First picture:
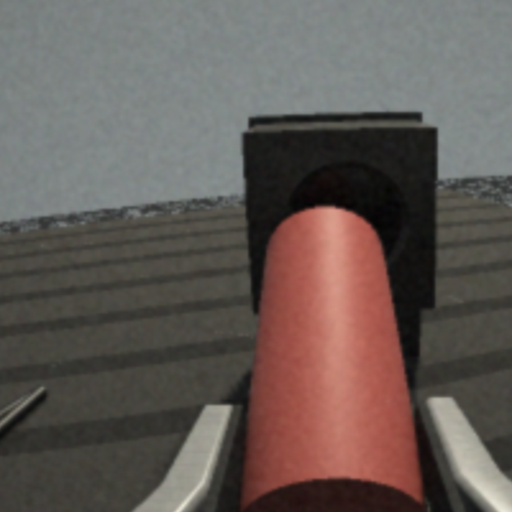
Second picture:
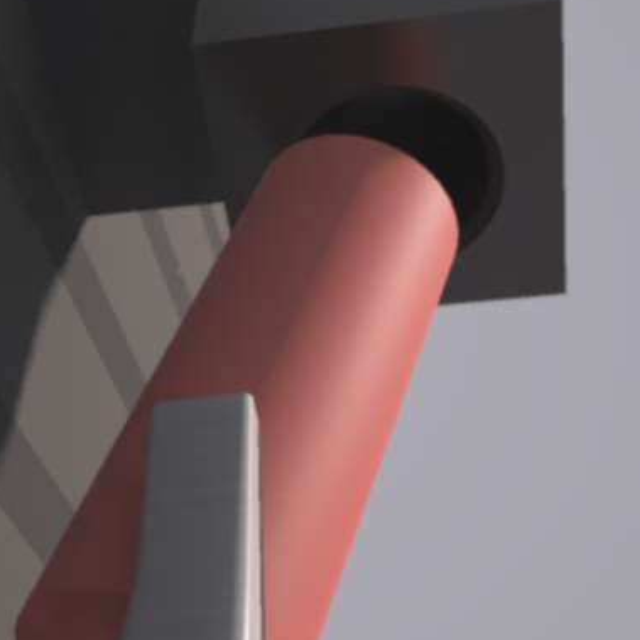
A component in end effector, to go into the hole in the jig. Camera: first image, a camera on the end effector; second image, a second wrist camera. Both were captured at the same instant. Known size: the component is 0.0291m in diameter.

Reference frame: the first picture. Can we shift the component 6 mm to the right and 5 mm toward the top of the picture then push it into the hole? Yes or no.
No. Tilt the component's rear end 16 degrees toward the top of the picture, pivoting on its tip. Then make that move, and guide it straight in.
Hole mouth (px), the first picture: (346, 223)
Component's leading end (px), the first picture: (324, 259)
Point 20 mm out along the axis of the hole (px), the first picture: (350, 241)
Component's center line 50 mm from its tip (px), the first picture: (329, 404)
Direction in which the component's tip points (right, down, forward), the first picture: [-0.02, -0.56, 0.83]
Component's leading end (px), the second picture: (355, 222)
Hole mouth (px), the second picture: (389, 184)
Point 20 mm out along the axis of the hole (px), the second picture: (395, 264)
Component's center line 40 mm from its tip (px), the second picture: (266, 420)
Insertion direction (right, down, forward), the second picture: [0.05, -0.63, 0.78]
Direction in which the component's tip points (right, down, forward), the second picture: [0.33, -0.63, 0.70]
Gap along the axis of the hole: 18 mm
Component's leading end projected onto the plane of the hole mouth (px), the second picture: (353, 152)
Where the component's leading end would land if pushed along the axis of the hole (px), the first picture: (324, 241)
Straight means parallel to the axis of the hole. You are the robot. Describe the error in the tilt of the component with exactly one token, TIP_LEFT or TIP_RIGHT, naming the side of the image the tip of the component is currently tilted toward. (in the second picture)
TIP_RIGHT
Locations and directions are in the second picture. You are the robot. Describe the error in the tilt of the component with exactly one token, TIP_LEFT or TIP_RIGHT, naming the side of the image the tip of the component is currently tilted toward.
TIP_RIGHT
